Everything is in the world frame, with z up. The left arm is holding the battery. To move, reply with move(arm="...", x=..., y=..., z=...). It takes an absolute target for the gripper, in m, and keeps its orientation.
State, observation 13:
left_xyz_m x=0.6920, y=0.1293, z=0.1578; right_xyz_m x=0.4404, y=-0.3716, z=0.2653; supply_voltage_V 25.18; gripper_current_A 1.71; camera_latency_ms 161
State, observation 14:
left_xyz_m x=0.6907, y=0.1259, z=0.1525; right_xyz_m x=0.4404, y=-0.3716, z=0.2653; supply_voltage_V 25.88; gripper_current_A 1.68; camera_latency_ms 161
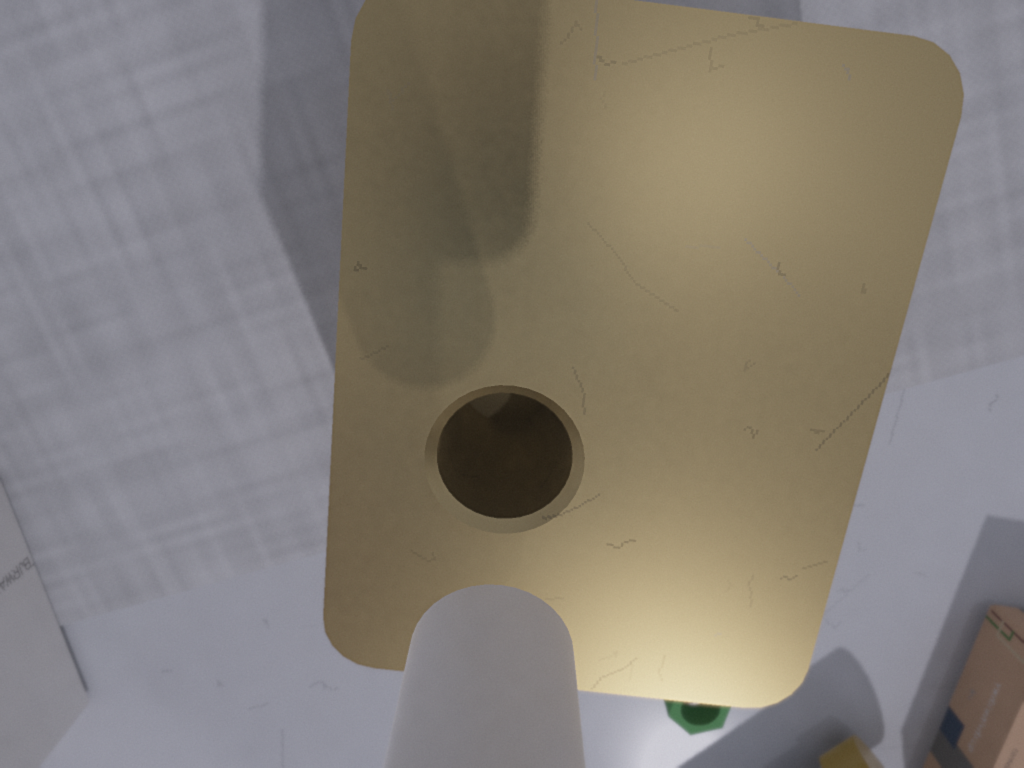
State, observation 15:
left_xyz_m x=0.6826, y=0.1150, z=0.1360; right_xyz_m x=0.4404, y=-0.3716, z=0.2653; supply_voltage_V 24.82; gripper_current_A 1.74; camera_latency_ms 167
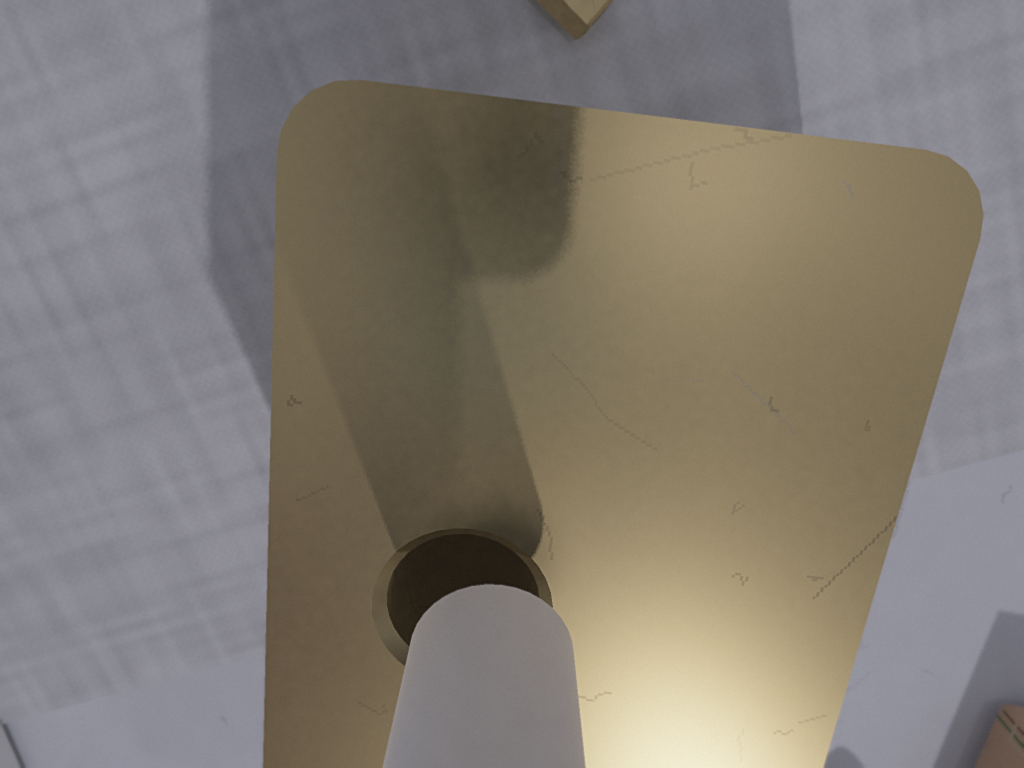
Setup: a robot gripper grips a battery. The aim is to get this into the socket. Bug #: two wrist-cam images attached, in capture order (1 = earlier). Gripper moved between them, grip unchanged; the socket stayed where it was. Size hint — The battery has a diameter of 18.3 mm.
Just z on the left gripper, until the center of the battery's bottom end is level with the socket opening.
move(arm="left", x=0.6826, y=0.1150, z=0.1271)

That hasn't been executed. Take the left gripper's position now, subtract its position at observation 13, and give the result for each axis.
x=-0.0094, y=-0.0143, z=-0.0218

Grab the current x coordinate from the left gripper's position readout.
0.6826 m

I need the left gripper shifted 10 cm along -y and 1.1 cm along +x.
move(arm="left", x=0.6936, y=0.0150, z=0.1360)
